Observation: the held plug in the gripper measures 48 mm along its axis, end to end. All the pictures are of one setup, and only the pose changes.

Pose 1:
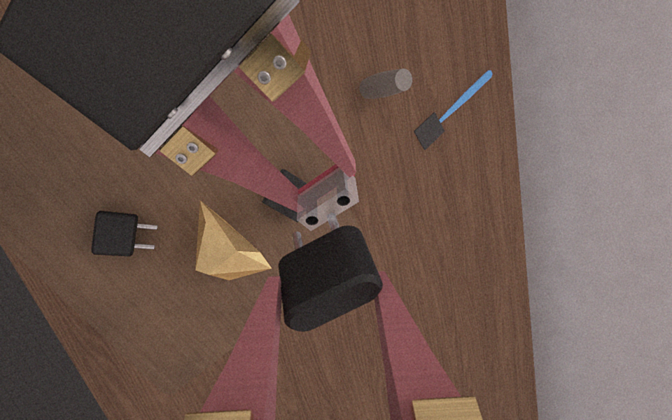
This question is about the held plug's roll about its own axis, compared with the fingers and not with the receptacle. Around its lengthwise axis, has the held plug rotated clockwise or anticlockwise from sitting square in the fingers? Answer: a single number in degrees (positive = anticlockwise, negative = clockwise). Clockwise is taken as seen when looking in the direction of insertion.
25
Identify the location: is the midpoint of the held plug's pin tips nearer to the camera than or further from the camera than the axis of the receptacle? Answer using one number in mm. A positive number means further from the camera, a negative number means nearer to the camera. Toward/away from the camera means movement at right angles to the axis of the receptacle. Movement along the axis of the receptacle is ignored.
6.8
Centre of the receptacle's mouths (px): [327, 211]

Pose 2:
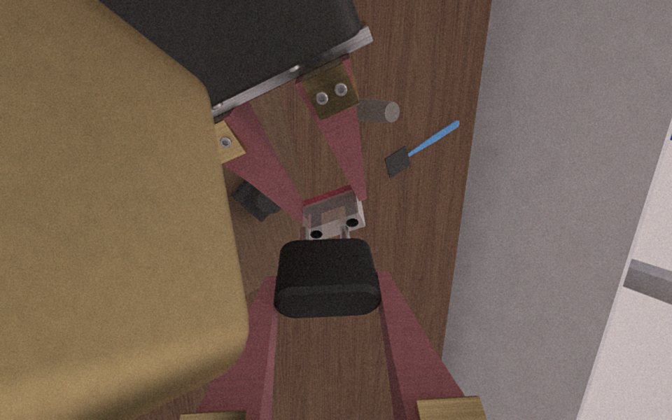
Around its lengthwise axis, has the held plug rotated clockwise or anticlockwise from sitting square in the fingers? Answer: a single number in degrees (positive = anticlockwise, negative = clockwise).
-1
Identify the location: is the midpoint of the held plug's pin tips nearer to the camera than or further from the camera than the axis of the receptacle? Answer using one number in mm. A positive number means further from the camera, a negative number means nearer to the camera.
-2.5
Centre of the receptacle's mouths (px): [334, 228]

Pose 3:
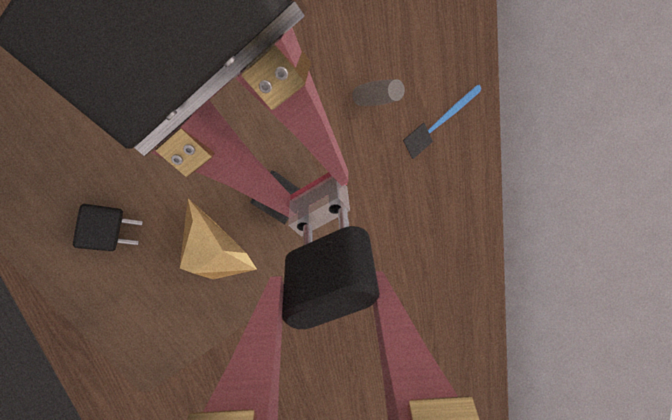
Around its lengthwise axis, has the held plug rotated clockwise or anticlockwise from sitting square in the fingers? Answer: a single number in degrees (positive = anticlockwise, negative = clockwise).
30
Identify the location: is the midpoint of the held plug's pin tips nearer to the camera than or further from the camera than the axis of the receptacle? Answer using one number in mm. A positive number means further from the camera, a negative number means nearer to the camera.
-1.9
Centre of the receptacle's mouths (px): [318, 218]

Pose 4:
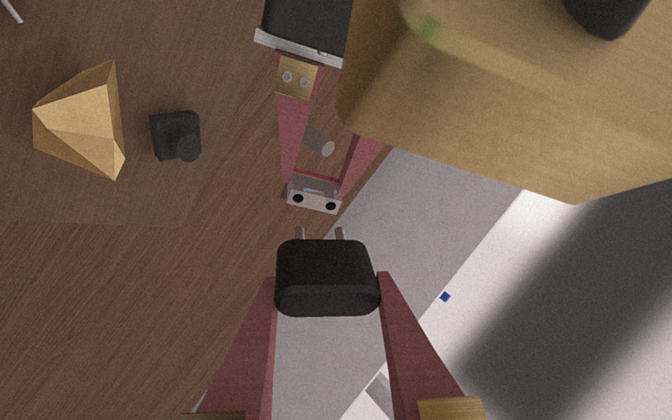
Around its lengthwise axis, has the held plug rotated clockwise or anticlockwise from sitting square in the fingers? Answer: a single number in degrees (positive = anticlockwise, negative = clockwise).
-7
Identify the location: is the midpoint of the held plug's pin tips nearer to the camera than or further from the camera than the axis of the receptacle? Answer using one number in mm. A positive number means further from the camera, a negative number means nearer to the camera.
-5.5
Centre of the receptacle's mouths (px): [314, 202]

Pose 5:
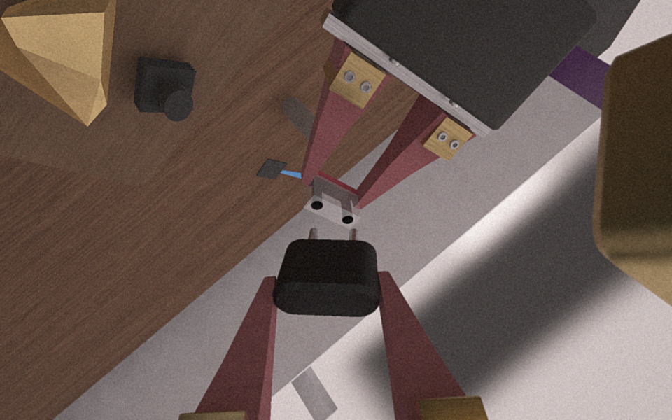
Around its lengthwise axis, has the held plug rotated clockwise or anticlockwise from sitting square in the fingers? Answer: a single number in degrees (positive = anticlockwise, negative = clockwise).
0
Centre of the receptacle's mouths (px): [332, 212]

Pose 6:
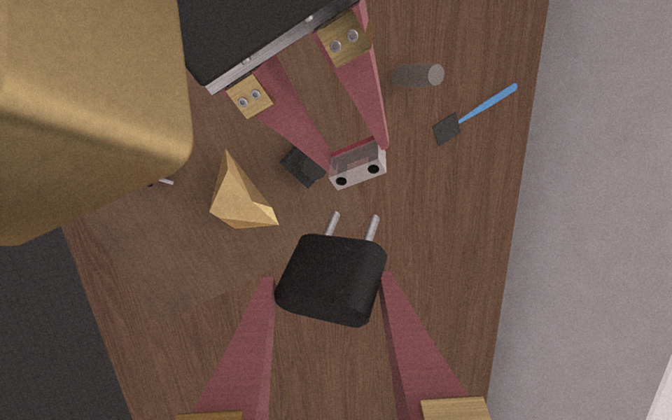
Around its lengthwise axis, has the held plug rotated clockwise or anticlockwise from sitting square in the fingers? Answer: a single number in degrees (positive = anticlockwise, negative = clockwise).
16
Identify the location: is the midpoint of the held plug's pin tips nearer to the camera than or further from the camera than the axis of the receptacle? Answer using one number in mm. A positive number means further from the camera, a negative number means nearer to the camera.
-4.2
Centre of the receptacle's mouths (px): [357, 175]

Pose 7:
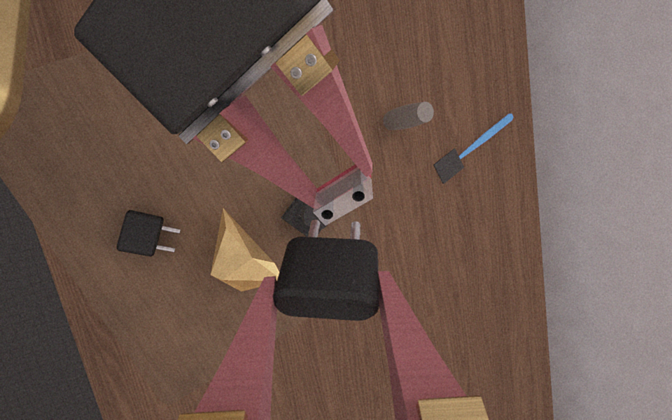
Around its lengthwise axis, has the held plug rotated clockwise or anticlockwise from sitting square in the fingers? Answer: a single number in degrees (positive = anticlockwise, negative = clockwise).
0
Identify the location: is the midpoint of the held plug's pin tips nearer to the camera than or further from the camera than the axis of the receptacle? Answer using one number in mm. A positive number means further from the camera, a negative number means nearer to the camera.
3.4
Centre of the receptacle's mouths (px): [342, 205]

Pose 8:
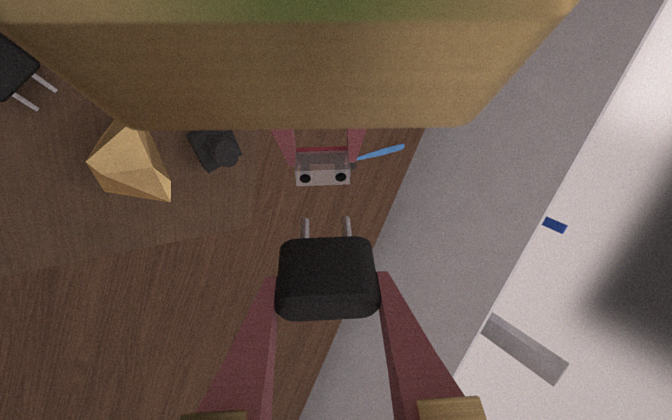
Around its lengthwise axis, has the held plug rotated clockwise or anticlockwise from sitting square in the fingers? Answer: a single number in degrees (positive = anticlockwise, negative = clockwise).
0
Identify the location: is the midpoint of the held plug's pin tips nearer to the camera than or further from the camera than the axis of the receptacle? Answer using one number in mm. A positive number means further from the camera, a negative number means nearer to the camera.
0.0
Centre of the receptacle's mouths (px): [322, 177]
